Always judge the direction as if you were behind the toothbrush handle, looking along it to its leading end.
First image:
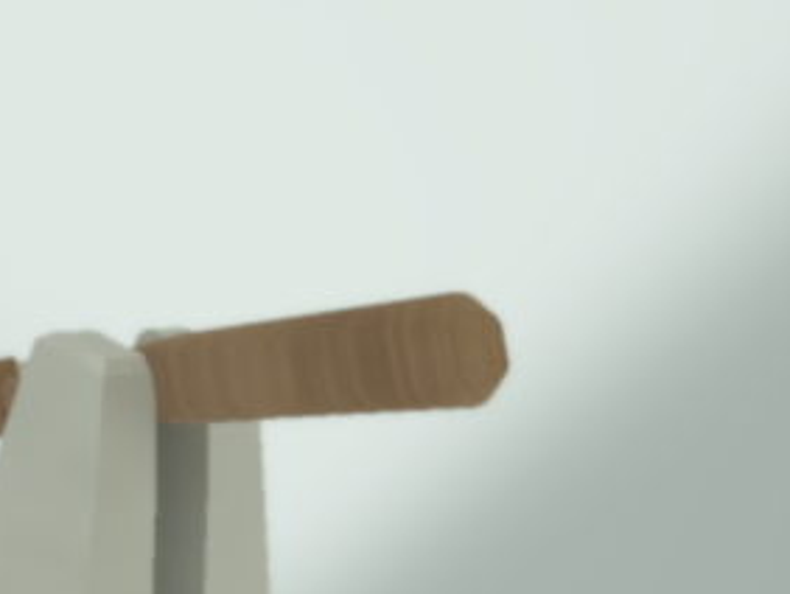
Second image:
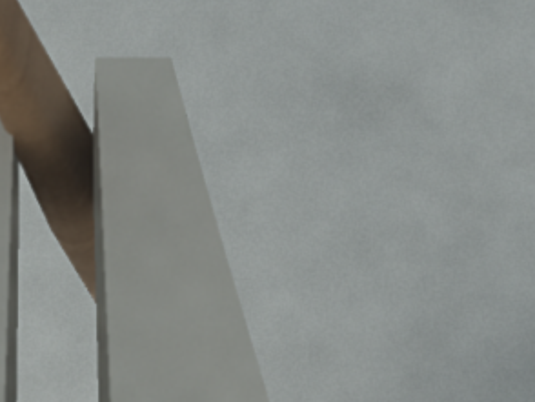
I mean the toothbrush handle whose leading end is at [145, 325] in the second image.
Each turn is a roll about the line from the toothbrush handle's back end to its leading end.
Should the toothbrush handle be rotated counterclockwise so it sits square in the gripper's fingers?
Yes
